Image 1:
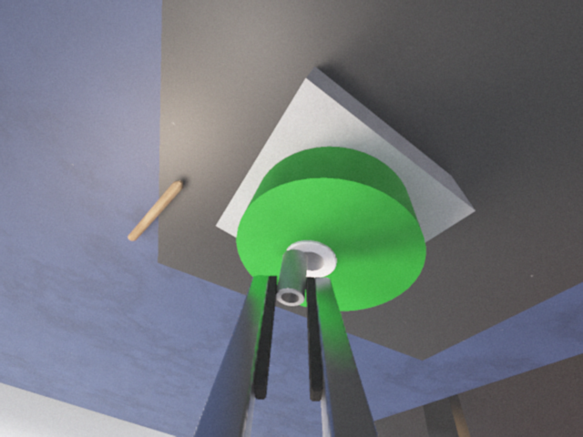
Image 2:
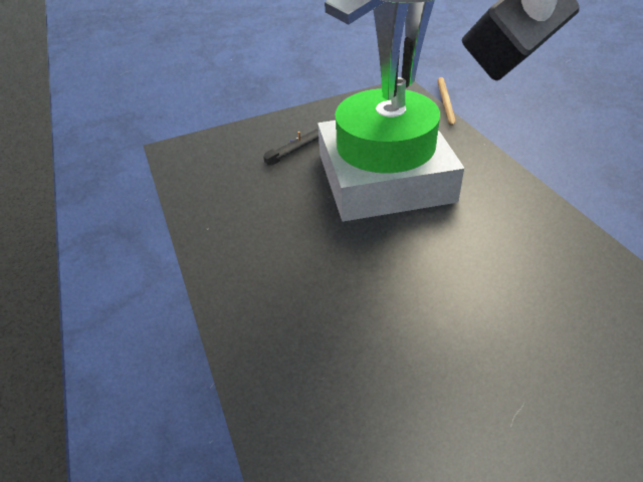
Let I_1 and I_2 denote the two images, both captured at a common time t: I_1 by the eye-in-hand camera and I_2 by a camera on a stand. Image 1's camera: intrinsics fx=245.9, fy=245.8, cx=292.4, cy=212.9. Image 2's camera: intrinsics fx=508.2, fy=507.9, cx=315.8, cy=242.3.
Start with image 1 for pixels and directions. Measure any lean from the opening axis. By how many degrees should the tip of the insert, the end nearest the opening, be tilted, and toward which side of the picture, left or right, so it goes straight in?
4° to the right
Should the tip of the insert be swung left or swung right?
It should be swung right.
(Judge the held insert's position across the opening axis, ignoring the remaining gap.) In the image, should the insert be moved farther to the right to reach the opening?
Yes
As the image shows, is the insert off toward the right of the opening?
No
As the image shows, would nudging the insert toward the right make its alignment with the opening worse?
No
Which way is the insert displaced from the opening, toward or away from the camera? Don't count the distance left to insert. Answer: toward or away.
toward
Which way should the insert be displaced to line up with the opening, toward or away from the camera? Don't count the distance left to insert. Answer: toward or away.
away
